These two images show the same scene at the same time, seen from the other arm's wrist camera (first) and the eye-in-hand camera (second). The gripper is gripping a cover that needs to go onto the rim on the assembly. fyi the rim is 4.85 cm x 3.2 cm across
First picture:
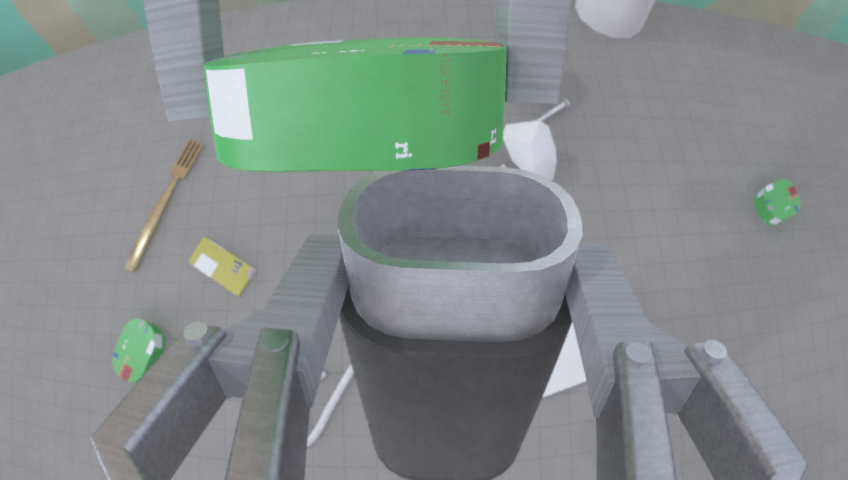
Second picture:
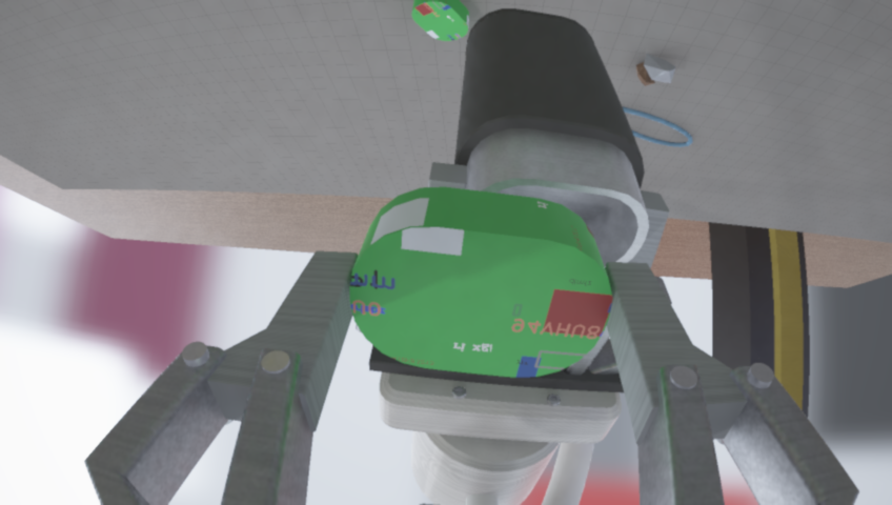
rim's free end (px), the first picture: [460, 210]
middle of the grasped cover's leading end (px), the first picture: [357, 137]
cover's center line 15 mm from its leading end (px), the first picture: [353, 57]
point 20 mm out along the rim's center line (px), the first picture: [464, 121]
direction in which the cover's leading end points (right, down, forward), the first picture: [0.01, 0.88, 0.48]
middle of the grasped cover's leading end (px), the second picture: [481, 263]
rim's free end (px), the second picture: [557, 232]
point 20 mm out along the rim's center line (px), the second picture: [563, 294]
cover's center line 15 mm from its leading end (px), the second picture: [480, 305]
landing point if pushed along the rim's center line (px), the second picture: [483, 217]
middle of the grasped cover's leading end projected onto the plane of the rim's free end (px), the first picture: [365, 201]
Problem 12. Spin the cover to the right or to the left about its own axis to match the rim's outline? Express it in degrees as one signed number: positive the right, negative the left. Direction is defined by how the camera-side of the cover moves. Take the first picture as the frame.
-1
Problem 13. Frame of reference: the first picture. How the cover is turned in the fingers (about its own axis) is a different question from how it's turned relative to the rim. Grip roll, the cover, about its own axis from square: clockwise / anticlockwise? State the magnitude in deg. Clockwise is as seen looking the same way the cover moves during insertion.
clockwise, 5°
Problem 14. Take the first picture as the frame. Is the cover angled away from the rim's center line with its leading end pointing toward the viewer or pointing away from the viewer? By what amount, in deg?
toward, 14°
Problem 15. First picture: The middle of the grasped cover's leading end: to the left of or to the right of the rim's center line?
left
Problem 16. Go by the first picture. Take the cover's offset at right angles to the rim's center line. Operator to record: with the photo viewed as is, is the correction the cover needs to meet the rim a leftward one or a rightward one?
Rightward
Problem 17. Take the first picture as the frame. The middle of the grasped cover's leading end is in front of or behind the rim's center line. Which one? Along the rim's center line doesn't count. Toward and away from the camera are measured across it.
behind
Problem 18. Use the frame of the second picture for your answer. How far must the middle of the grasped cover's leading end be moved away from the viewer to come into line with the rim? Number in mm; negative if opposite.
+6
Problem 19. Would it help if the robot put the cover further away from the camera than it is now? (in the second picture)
Yes
